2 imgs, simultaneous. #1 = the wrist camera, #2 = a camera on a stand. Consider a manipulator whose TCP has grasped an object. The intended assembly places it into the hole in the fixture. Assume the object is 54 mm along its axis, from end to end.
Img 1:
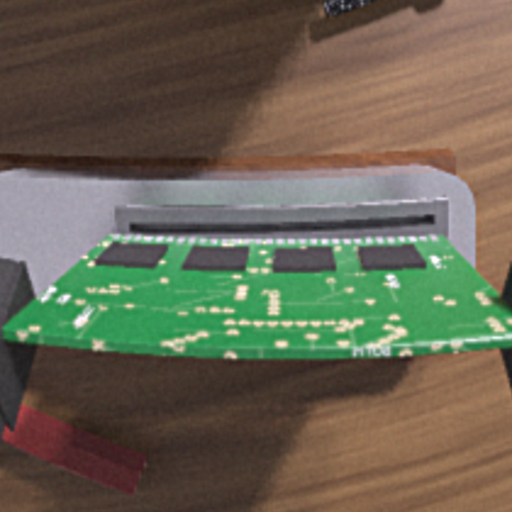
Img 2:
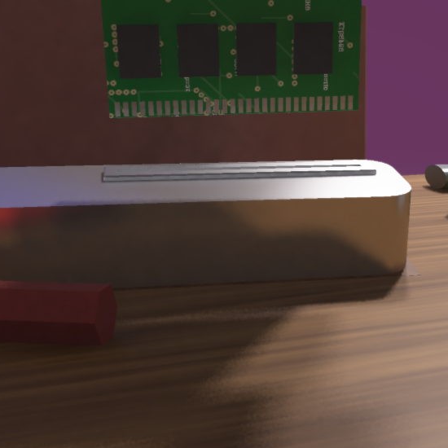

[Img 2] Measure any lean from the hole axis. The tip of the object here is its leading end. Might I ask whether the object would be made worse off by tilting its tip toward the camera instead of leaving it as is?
No

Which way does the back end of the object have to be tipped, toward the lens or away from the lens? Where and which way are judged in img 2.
Away from the lens

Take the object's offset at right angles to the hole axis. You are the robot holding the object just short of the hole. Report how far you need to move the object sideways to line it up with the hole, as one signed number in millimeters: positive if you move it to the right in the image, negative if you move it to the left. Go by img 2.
+2 mm

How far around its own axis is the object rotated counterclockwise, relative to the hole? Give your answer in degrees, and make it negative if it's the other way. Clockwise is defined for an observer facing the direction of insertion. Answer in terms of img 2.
-1

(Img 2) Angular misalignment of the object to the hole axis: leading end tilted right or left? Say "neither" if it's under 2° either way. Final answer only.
neither

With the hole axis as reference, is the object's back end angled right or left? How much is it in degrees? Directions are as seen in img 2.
1° left
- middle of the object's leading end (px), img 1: (275, 243)
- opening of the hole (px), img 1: (282, 227)
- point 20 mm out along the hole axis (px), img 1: (284, 246)
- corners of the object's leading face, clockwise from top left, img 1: (114, 234), (437, 235), (436, 243), (114, 242)
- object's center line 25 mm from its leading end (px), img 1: (272, 281)
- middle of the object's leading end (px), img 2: (236, 113)
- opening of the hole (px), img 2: (242, 167)
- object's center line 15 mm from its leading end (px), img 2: (235, 54)
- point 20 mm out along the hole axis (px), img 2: (243, 90)
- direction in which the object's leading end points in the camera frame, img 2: [-0.02, 0.92, 0.39]
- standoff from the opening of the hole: 14 mm
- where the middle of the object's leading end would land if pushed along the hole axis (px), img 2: (236, 168)
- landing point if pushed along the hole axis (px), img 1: (274, 230)

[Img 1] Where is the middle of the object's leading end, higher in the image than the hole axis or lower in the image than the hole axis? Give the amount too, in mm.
1 mm lower
